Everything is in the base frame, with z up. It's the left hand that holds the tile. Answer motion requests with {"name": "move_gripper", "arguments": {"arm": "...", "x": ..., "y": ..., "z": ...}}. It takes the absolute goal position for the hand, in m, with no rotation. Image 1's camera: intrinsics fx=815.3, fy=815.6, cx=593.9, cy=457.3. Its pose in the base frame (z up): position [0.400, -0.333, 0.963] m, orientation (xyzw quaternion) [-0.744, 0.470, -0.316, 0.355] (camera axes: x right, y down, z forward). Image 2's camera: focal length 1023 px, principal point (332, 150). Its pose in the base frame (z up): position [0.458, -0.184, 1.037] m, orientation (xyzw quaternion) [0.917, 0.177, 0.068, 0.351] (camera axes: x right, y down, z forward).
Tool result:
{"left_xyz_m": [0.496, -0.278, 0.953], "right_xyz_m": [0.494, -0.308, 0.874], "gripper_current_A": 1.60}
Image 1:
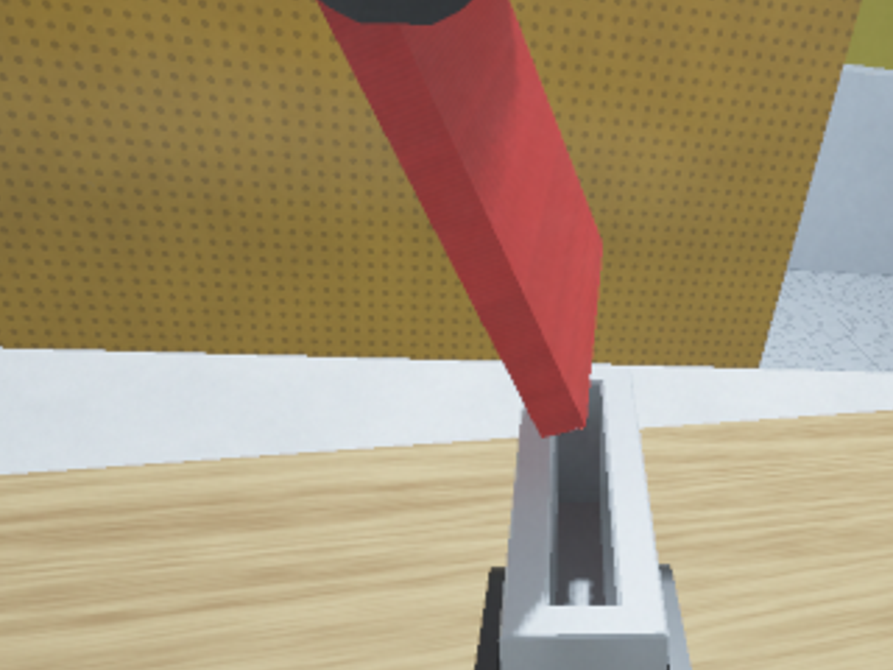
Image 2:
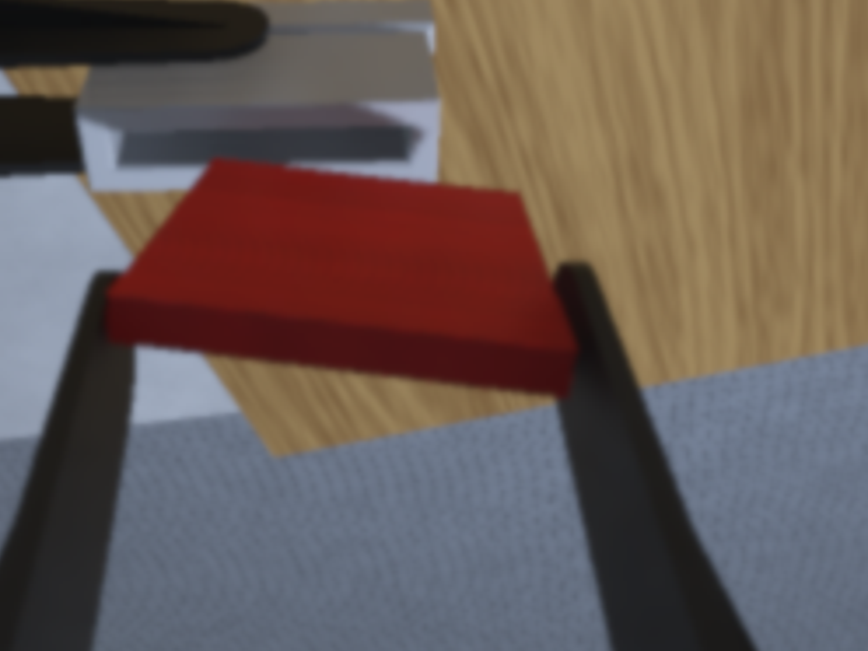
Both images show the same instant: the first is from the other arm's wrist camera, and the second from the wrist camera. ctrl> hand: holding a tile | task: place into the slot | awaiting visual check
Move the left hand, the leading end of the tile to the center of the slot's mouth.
{"name": "move_gripper", "arguments": {"arm": "left", "x": 0.480, "y": -0.287, "z": 0.939}}

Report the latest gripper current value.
1.60 A

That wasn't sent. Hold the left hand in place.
{"name": "move_gripper", "arguments": {"arm": "left", "x": 0.496, "y": -0.278, "z": 0.953}}
